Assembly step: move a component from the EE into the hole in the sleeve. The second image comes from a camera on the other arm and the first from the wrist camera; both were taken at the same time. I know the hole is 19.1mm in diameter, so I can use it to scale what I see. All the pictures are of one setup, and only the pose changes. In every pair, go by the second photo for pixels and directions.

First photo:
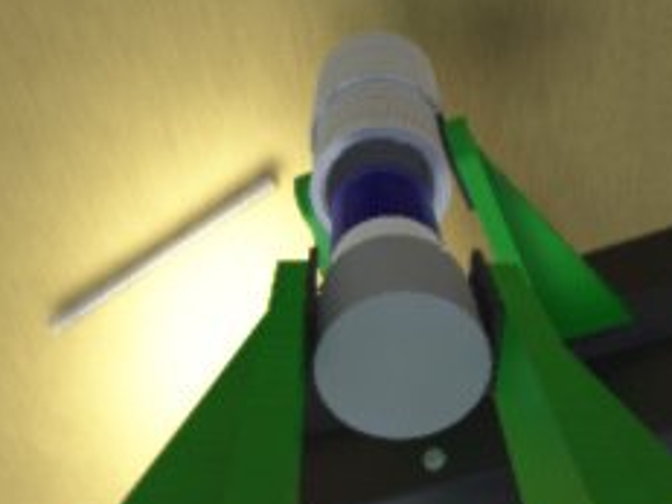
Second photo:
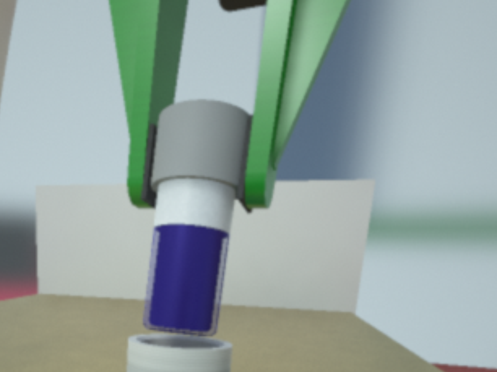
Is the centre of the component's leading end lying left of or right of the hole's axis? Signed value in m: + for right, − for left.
-0.0004

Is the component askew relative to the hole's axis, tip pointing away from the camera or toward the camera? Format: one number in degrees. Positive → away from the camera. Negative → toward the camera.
-4.4

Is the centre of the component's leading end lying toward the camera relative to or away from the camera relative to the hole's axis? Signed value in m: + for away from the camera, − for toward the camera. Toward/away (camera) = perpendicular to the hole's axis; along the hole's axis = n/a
-0.0017
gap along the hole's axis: 0.0023 m

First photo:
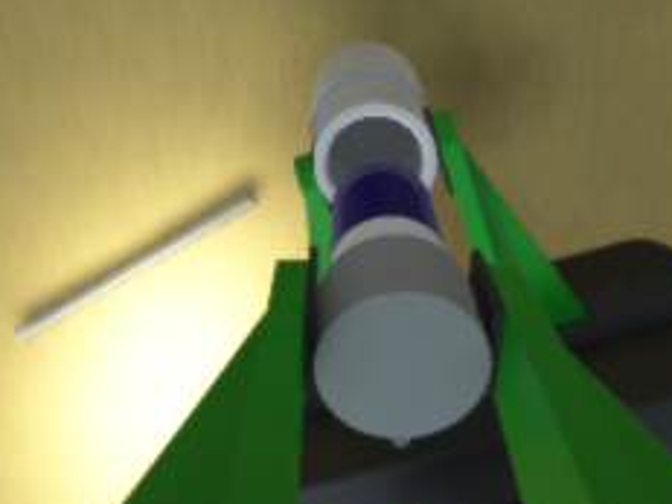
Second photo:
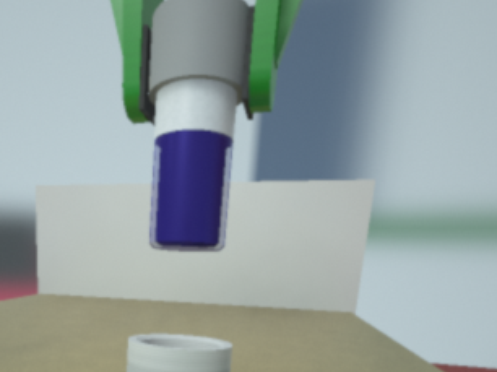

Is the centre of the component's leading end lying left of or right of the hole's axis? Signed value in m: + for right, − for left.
0.0000

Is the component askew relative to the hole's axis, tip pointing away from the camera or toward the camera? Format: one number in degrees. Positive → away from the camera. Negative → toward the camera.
0.0

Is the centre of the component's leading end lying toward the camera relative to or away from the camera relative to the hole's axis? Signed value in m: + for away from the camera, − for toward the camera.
0.0000
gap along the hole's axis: 0.0210 m

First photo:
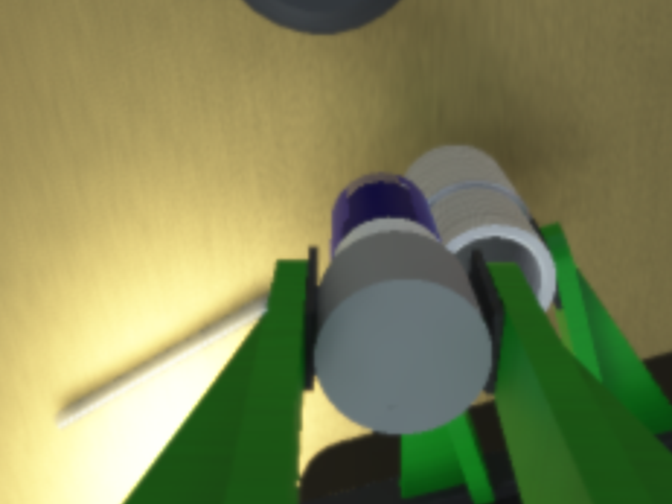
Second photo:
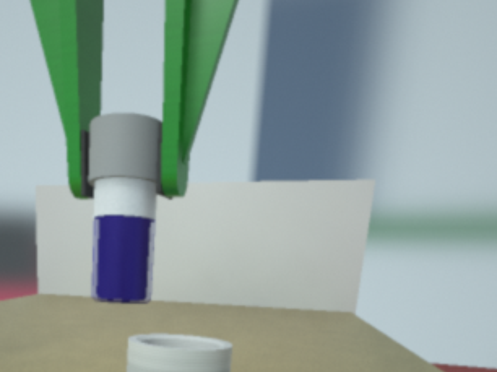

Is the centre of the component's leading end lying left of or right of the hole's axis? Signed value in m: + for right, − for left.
-0.0156

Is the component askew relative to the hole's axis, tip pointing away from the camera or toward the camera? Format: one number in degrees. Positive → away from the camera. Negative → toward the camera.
0.0

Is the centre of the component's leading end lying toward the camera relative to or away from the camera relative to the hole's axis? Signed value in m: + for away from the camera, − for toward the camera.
0.0221
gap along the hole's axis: 0.0073 m

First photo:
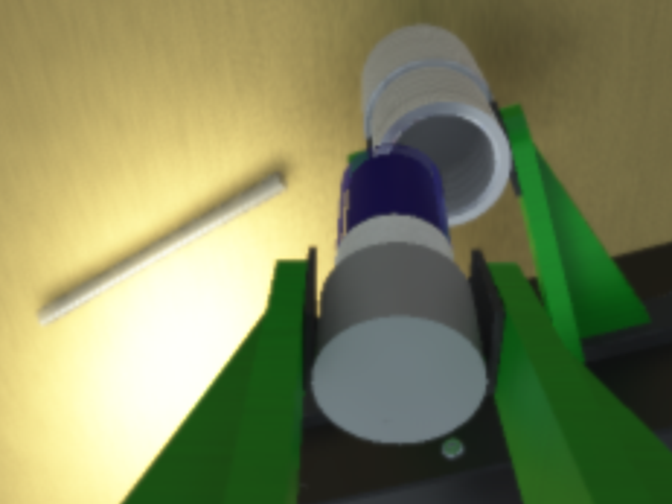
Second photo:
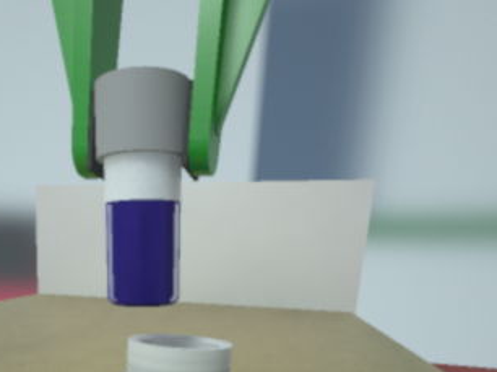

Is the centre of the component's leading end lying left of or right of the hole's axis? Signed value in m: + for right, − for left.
-0.0092

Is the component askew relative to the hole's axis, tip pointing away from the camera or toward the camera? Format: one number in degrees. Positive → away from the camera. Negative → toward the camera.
4.5

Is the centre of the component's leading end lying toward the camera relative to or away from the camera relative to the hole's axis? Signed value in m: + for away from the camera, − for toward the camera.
0.0027
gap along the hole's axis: 0.0084 m

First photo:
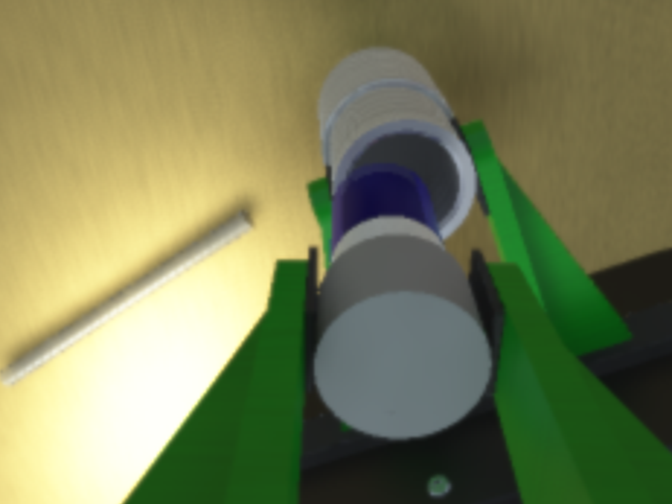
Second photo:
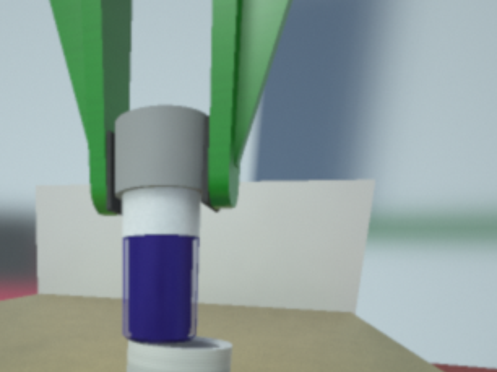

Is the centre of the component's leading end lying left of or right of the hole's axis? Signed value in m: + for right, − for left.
-0.0048

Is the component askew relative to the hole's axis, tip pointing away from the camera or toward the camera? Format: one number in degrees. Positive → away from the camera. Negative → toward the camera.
-0.3

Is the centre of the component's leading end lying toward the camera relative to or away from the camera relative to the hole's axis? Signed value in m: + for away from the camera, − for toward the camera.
-0.0018
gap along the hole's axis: 0.0005 m
